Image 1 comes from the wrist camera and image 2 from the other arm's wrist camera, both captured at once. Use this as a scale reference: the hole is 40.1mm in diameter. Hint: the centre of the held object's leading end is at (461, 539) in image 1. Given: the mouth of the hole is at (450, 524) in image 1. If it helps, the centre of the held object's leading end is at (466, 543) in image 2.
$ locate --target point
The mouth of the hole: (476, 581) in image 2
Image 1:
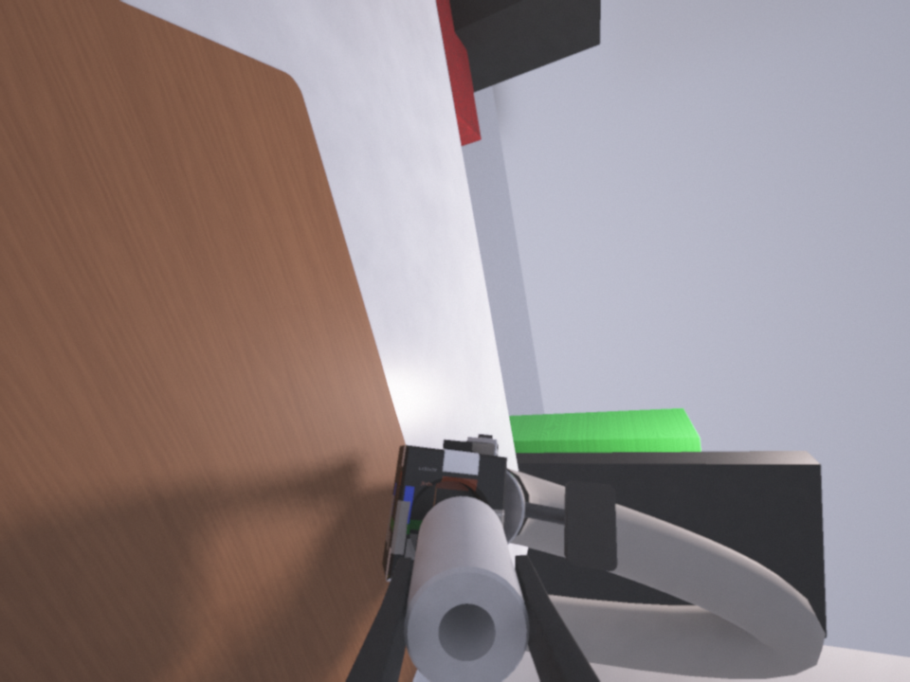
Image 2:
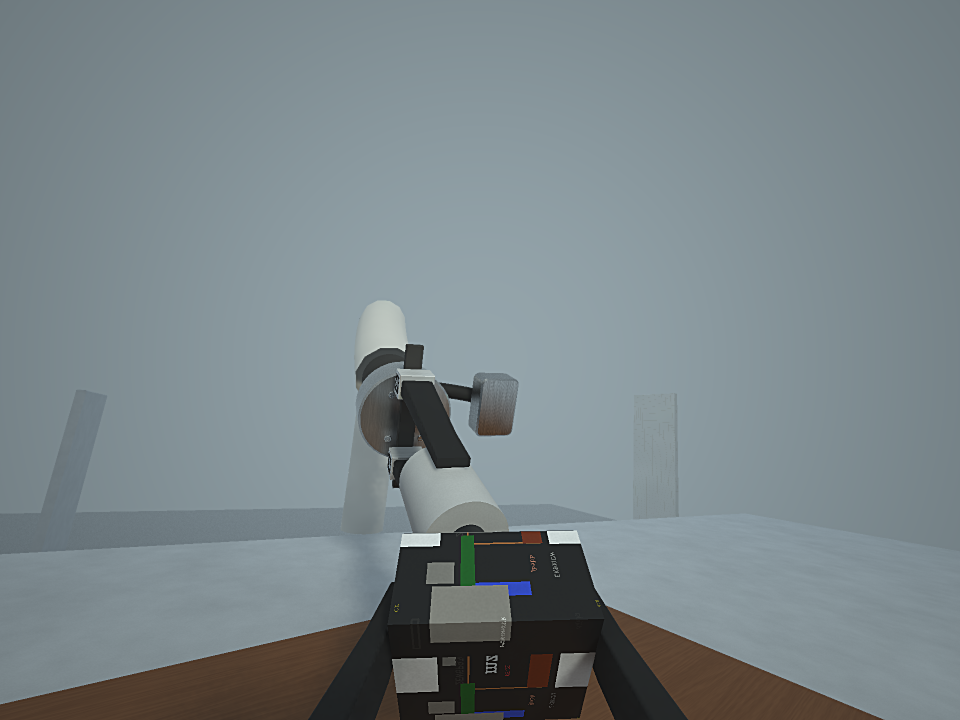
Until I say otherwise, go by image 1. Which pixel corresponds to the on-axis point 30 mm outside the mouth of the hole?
(467, 536)
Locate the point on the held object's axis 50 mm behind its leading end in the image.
(466, 620)
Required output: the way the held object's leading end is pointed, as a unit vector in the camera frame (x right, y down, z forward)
[-0.01, 0.01, 1.00]
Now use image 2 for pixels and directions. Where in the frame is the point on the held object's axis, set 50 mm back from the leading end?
(437, 481)
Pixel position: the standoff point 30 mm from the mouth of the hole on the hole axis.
(474, 519)
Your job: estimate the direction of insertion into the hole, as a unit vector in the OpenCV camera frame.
[0.04, 0.44, -0.90]
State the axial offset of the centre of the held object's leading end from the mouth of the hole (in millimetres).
16 mm
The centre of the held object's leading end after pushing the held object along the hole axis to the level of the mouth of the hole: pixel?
(466, 578)
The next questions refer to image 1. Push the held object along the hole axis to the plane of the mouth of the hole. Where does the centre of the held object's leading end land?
(452, 532)
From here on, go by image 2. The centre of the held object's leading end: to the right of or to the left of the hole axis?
left
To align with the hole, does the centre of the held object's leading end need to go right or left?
right
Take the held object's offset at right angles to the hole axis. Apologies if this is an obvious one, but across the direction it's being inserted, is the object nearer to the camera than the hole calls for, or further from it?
nearer
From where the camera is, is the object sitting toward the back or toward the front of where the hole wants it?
front
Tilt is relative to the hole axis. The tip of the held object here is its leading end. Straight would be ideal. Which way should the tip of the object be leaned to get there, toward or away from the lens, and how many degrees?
Away from the lens, 11°
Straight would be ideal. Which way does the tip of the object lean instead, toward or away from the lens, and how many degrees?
Toward the lens, 11°
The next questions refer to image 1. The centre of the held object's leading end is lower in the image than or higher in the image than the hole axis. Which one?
lower
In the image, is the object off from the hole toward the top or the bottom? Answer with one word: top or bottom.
bottom
